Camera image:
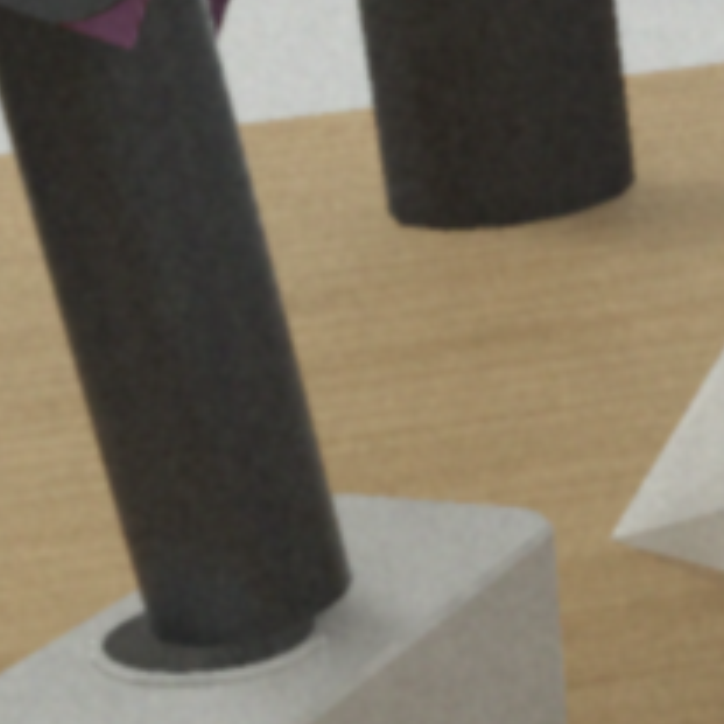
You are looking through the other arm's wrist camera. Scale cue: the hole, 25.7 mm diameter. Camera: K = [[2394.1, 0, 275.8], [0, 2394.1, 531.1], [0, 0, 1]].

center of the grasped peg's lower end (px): [250, 599]
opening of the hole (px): [208, 633]
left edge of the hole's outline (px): [101, 645]
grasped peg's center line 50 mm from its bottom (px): [143, 204]
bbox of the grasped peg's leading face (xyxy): [149, 556, 352, 646]
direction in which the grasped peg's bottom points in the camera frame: [0.24, 0.91, 0.33]
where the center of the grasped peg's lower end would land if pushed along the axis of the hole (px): [252, 615]
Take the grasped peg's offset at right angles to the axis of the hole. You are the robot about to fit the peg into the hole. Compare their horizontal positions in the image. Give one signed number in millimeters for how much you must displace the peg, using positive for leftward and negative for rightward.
+5 mm
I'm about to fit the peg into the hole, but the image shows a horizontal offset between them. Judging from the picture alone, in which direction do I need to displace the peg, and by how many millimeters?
Left, 5 mm.
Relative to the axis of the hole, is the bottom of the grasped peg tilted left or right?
right
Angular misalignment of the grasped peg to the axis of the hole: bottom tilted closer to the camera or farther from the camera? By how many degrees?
farther, 1°
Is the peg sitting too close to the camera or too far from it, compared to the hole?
Too far
